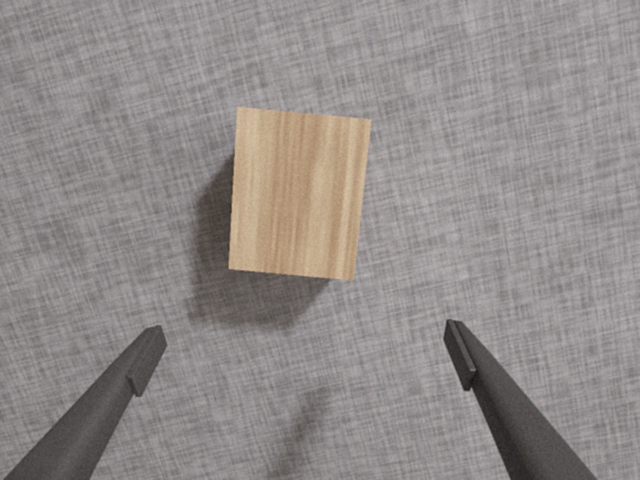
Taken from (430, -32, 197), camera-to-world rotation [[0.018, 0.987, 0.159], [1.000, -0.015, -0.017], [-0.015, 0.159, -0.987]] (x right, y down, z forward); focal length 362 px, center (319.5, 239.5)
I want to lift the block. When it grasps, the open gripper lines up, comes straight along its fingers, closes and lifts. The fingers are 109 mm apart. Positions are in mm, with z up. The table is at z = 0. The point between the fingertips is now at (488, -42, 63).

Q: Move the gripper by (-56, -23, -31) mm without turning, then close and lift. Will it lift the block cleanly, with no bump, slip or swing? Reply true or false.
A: true
